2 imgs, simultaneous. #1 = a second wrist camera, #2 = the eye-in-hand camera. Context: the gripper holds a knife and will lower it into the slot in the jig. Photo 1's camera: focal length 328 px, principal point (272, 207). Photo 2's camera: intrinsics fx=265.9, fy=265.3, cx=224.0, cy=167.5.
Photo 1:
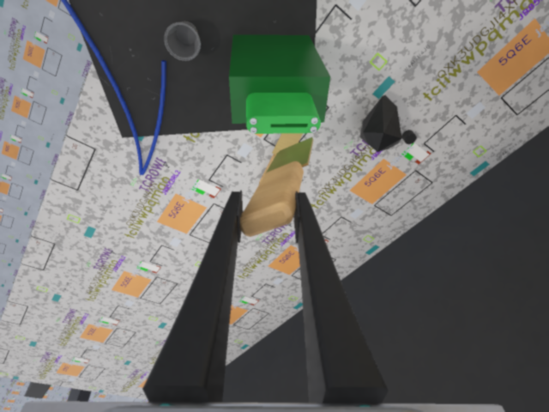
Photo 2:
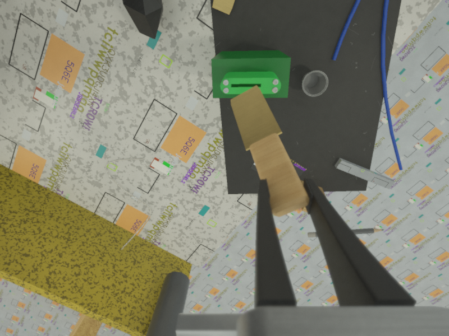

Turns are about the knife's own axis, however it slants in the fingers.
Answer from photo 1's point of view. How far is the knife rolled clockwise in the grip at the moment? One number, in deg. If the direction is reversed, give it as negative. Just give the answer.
-26
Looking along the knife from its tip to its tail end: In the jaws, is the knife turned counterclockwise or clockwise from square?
Clockwise
